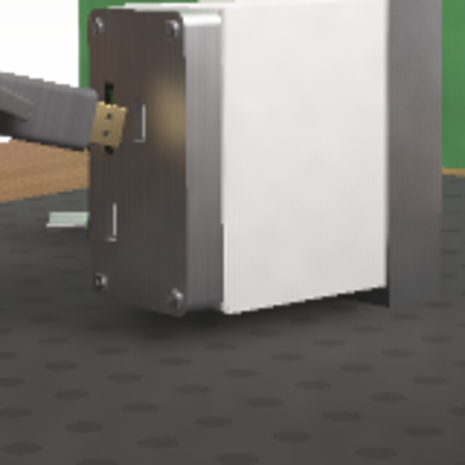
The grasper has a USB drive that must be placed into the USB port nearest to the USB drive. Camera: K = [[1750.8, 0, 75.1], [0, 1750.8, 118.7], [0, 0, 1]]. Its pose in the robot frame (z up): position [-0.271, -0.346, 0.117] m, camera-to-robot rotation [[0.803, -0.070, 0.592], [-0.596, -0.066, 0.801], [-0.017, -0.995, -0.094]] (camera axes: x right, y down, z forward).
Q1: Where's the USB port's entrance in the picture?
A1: (139, 121)
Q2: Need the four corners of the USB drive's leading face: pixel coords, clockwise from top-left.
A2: (119, 106), (127, 108), (119, 147), (111, 145)
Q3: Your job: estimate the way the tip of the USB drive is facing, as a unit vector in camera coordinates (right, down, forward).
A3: [0.84, 0.17, 0.52]
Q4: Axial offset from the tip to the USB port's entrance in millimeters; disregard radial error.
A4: 8 mm
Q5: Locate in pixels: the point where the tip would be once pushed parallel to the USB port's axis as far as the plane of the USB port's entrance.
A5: (139, 125)
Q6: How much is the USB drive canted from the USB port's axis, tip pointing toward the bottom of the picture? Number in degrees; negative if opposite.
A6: 14
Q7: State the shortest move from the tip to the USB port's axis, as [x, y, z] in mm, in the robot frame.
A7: [0.0, 0.0, 1.1]
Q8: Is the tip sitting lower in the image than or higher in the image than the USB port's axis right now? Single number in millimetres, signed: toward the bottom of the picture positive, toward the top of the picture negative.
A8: 1
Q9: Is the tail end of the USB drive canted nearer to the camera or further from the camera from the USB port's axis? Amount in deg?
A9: 4 degrees further
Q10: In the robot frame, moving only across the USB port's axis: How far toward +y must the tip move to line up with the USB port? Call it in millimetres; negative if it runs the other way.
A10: 0
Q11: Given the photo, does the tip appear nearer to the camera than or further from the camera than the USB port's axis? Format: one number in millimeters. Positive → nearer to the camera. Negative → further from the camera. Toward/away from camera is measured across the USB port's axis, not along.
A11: 0
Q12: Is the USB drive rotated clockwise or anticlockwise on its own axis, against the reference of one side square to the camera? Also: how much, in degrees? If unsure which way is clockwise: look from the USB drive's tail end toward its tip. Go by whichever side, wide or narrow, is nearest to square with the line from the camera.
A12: Can't tell exactly from this view: probably between 8 degrees clockwise and 20 degrees anticlockwise. I'd look again from closer, or from another side.
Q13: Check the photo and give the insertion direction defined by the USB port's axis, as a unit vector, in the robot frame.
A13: [1.00, 0.00, 0.00]
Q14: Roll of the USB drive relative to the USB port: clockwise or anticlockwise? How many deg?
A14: Hard to tell from this view: probably between 8 degrees clockwise and 20 degrees anticlockwise. I'd look again from closer, or from another side.
